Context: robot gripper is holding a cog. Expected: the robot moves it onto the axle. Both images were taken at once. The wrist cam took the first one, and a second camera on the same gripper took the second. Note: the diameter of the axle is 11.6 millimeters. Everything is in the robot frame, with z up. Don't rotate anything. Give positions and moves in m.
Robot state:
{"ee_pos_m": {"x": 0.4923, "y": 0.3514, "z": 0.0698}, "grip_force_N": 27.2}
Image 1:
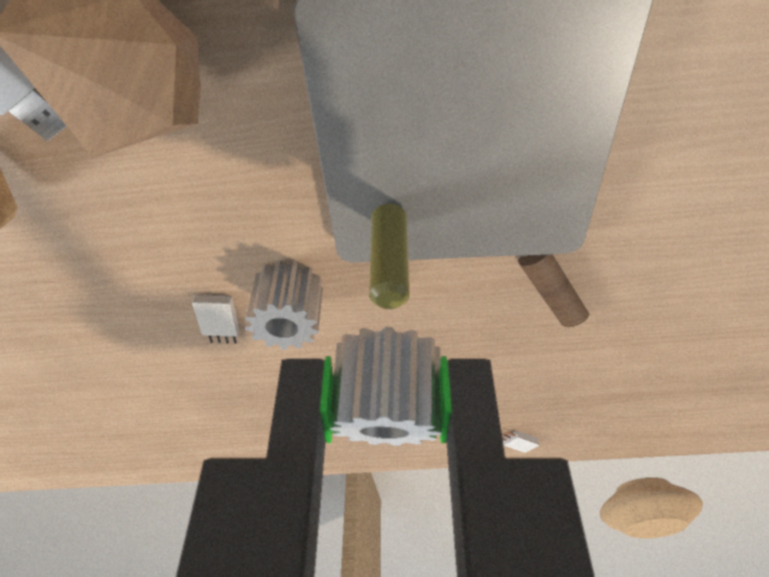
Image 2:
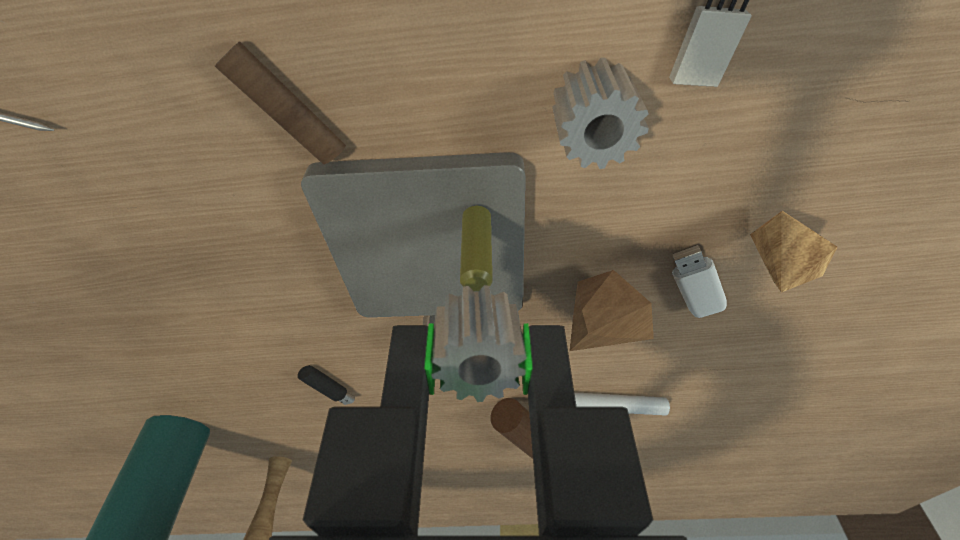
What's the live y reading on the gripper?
0.3514
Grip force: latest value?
27.2 N
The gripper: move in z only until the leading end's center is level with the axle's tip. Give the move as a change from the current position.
{"x": 0.0000, "y": 0.0000, "z": -0.0155}
